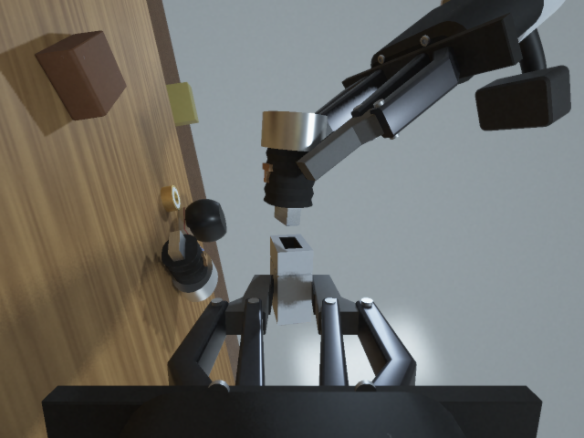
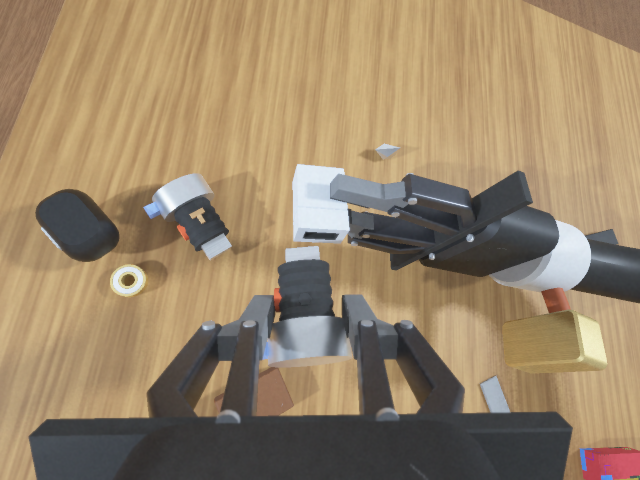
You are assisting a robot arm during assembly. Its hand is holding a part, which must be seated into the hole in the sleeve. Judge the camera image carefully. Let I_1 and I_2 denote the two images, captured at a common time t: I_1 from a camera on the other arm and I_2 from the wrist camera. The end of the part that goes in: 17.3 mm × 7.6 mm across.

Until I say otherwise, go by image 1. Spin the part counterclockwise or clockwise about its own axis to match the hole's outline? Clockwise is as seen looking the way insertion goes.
clockwise

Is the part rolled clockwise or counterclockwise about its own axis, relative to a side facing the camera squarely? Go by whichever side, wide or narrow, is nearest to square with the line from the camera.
counterclockwise

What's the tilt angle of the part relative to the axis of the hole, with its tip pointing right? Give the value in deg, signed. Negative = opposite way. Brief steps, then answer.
Tip at [286, 221]
50 mm back along its center line: [293, 126]
If it were straight, that would be at [287, 126]
The difference has a component of 6.3 px right
At about 1.98 px/mm, that's 6.3 / 1.98 = 3.2 mm
Its rear end leans asin(3.2 / 50) = 4° that way, so its tip points left
Final answer: -4

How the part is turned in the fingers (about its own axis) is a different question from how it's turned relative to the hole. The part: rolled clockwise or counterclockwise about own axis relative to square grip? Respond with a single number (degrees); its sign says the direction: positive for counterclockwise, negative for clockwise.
3

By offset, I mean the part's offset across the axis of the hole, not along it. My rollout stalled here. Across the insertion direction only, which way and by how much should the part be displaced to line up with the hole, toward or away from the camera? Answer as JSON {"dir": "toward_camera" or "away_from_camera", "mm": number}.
{"dir": "toward_camera", "mm": 10.0}

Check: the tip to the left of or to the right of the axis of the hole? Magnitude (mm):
left, 2.2 mm

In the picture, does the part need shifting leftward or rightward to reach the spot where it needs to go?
It needs shifting rightward.

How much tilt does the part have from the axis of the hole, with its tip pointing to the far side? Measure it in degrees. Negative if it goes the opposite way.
1

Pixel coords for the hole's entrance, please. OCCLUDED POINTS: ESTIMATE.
[290, 242]

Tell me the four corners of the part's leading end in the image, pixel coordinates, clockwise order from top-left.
[274, 217], [286, 217], [298, 225], [286, 226]

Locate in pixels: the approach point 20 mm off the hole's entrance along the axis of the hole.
[290, 205]

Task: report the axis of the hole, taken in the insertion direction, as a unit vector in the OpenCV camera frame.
[-0.01, 0.97, 0.25]

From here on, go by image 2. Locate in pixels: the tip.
[302, 250]

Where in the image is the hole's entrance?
[320, 236]

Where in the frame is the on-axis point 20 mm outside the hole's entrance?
[322, 271]

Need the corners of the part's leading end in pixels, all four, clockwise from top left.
[286, 248], [317, 245], [318, 251], [287, 254]

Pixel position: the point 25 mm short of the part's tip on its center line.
[305, 296]

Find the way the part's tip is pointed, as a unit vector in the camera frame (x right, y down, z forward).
[-0.09, -0.89, 0.45]

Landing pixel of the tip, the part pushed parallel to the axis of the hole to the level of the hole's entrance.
[302, 235]

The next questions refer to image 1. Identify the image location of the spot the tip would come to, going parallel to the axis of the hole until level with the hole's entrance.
[286, 236]
